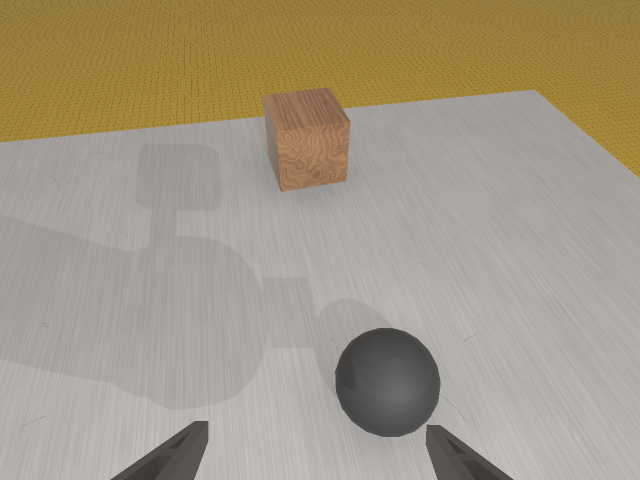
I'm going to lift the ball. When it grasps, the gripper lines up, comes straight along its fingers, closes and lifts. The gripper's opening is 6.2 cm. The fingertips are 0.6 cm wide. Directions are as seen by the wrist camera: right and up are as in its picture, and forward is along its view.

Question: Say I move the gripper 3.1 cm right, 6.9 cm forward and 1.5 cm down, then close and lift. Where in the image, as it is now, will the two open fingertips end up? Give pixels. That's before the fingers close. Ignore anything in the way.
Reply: [319, 396] and [459, 398]

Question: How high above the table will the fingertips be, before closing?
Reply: 3.9 cm

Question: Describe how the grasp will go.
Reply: It slips out as the fingers close.

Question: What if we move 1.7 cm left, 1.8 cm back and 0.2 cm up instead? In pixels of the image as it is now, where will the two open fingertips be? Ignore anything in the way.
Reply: [118, 455] and [372, 459]

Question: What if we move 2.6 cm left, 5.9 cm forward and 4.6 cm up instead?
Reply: [182, 258] and [329, 261]
